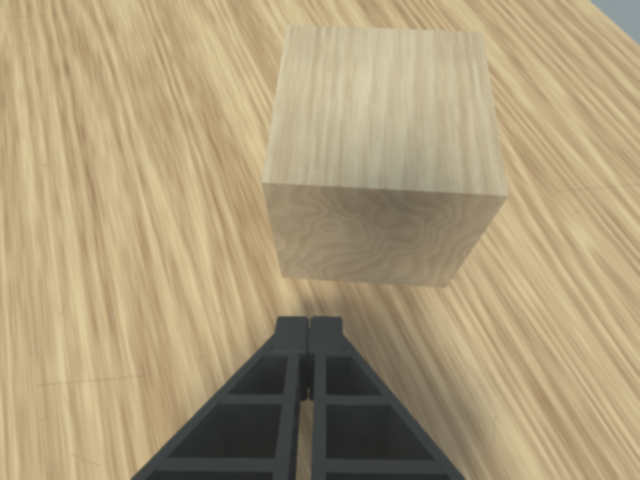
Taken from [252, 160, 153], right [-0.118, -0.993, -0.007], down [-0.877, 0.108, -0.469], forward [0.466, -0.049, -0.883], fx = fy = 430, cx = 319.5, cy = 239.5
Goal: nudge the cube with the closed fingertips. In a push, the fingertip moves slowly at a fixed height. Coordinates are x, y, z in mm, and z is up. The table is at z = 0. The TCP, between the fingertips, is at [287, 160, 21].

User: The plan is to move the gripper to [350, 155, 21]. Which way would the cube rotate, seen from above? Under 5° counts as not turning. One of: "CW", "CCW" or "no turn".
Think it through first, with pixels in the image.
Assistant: The push goes from [309, 339] to [305, 174].
In the image, it goes mostly up.
The center of mass is at [372, 166]. Projected to the push's height, it's at [370, 183].
The push's line passes left of the center of mass.
Pushing up, left of the center of mass, turns it clockwise.
Answer: CW

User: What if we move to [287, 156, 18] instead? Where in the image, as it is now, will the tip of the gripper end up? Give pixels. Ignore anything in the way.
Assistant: [323, 340]

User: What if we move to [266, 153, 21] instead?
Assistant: [341, 411]

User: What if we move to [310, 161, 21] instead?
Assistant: [300, 274]
